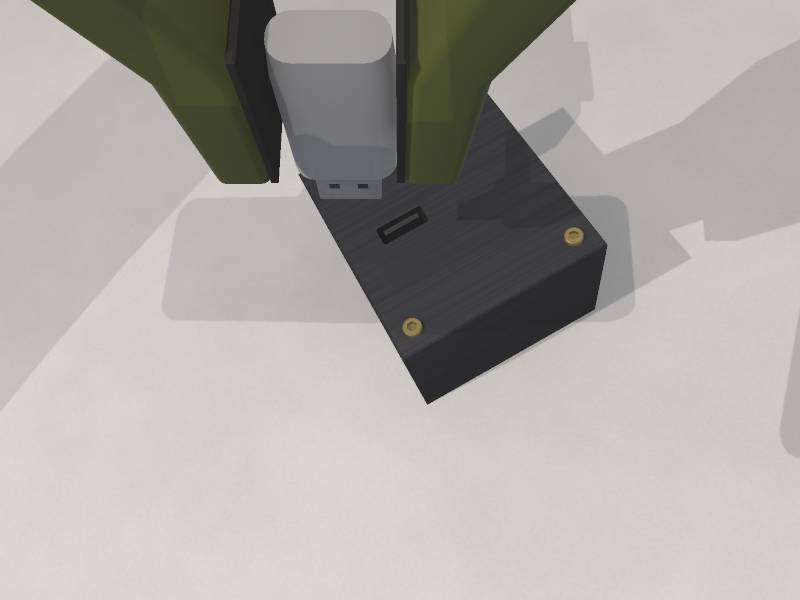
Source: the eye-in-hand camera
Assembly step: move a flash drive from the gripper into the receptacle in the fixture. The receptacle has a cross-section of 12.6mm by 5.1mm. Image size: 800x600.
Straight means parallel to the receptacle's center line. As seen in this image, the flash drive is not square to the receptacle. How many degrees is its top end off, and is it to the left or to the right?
7 degrees, to the right

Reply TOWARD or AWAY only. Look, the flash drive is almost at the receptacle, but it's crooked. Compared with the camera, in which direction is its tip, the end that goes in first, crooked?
AWAY

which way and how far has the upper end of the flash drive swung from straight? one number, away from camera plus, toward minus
-10°

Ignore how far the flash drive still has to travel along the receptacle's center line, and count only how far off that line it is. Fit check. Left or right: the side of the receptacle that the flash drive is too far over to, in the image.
Left

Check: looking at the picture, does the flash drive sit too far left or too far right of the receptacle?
Too far left

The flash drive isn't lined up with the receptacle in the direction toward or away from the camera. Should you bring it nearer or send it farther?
Farther

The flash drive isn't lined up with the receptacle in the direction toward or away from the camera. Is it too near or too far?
Too near

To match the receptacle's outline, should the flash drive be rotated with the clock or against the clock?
against

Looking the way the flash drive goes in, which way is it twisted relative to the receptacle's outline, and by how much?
Clockwise, 28°

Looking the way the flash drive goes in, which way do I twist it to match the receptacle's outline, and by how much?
Counterclockwise, 28°
